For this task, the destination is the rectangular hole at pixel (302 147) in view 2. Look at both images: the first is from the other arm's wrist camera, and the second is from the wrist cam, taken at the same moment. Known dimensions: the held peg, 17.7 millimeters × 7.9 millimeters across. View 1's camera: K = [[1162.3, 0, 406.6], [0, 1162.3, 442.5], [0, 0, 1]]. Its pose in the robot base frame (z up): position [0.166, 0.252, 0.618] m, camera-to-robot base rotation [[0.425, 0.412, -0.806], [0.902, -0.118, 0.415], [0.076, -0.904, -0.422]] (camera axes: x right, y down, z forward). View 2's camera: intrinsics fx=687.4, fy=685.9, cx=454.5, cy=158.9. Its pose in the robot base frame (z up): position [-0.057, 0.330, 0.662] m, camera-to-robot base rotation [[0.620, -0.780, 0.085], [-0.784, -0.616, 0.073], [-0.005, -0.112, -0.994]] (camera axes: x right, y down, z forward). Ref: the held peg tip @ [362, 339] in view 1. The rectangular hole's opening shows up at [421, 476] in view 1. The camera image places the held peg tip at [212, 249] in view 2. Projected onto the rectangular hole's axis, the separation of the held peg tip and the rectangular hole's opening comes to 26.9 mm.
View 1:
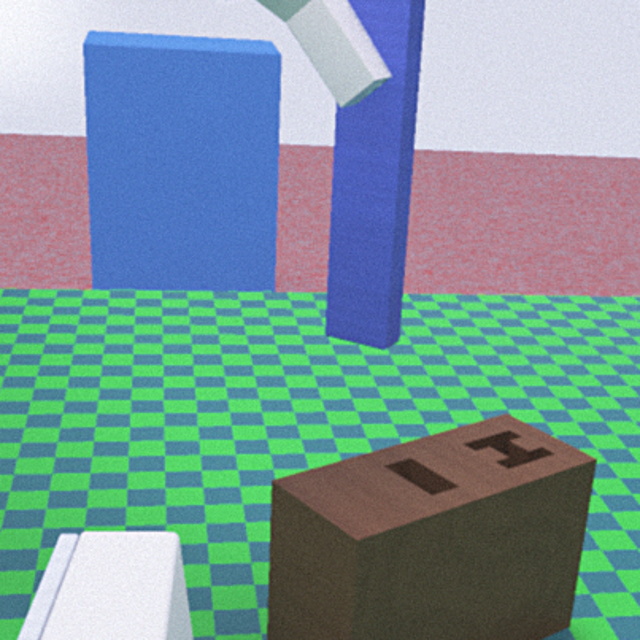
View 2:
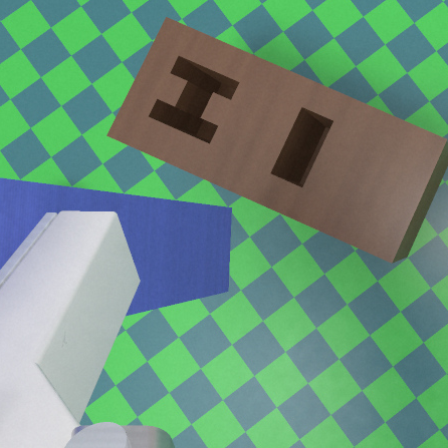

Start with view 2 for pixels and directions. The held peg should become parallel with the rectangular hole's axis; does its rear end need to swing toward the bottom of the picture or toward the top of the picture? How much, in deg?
0°

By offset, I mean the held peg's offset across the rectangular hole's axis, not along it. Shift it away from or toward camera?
Toward

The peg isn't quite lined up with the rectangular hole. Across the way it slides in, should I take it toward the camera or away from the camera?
toward

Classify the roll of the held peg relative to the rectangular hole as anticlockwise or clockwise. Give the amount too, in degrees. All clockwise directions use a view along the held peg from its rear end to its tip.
24° anticlockwise

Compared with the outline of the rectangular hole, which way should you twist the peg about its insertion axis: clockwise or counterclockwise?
Twist it clockwise.

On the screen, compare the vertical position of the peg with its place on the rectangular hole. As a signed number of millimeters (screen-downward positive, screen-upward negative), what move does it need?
-27.5 mm
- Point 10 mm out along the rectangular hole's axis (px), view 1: [424, 440]
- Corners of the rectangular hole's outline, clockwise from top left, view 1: [383, 465], [411, 457], [459, 486], [432, 495]
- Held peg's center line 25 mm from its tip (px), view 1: [367, 245]
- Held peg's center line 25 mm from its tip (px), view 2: [162, 251]
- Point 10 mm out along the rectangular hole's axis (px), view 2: [292, 141]
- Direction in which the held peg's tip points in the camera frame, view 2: [0.00, 0.11, 0.99]
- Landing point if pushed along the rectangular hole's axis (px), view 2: [250, 247]
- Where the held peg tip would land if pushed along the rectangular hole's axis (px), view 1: [356, 434]

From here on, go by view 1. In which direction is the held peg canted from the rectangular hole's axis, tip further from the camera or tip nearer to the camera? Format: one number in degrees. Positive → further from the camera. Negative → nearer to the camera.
0
